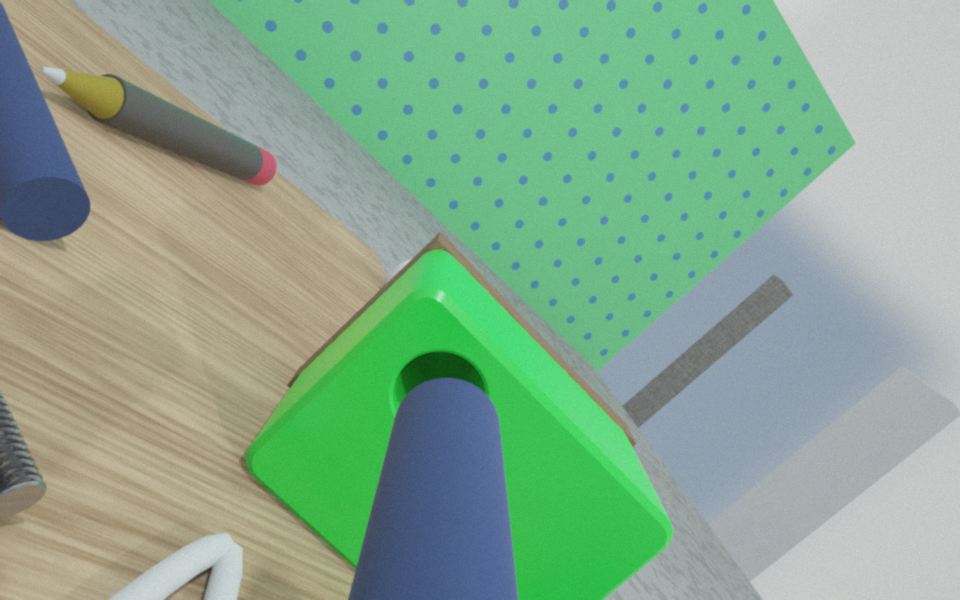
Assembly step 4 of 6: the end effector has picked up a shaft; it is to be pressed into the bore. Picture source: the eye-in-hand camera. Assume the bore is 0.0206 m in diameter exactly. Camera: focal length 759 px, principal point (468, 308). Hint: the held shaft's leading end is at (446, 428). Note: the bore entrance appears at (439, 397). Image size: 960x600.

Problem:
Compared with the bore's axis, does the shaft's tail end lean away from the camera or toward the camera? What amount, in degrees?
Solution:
0 deg
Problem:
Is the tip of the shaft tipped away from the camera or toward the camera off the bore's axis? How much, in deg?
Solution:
0 deg
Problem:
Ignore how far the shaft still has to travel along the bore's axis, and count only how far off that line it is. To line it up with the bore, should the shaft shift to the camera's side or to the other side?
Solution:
the other side
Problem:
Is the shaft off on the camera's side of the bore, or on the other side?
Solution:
the camera's side
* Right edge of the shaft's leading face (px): (499, 433)
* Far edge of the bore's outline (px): (435, 440)
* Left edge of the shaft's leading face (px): (393, 423)
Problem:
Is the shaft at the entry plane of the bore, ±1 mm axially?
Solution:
No
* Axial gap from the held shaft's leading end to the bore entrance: 37.4 mm
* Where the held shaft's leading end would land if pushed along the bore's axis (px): (451, 362)
